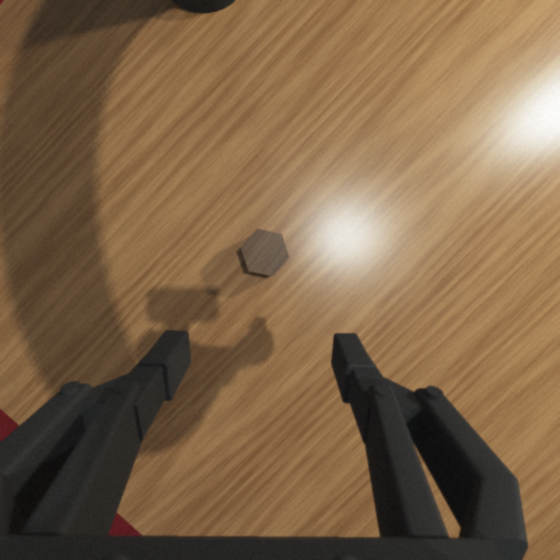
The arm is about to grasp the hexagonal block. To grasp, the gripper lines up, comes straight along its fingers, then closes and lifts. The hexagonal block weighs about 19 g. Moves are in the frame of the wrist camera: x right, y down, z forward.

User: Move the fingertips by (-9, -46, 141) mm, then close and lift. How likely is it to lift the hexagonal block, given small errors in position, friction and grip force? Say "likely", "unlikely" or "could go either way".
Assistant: could go either way

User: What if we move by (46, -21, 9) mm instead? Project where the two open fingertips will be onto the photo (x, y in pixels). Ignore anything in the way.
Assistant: (297, 297) and (428, 300)

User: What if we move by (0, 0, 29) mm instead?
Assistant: (207, 333) and (321, 335)
